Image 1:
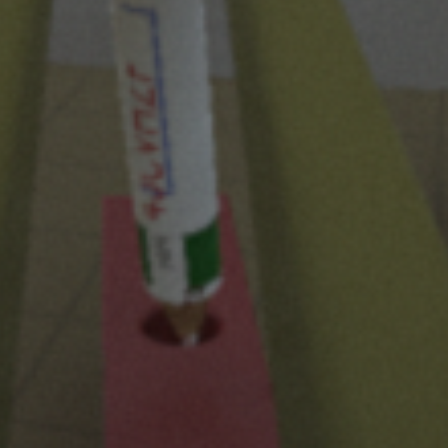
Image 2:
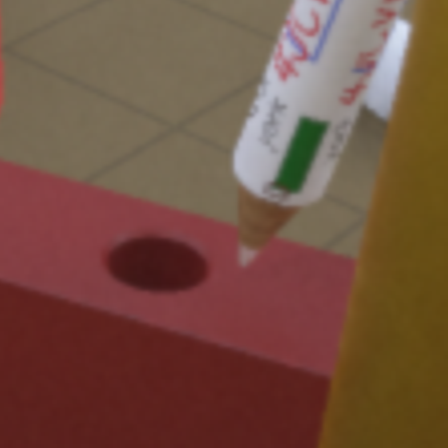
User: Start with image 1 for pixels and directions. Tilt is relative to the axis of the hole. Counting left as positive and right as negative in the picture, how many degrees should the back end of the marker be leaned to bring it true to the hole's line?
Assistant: -5°
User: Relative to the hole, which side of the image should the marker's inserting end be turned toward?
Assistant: Left
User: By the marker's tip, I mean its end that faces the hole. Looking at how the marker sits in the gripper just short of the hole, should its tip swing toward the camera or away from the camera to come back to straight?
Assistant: Its tip should swing 14° toward the camera.
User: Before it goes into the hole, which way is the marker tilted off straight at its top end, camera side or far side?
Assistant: Camera side
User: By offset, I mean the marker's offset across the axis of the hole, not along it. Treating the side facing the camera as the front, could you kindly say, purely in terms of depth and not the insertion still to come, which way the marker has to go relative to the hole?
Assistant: Toward the back
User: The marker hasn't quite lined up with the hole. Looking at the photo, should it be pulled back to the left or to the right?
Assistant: It should be pulled back to the left.
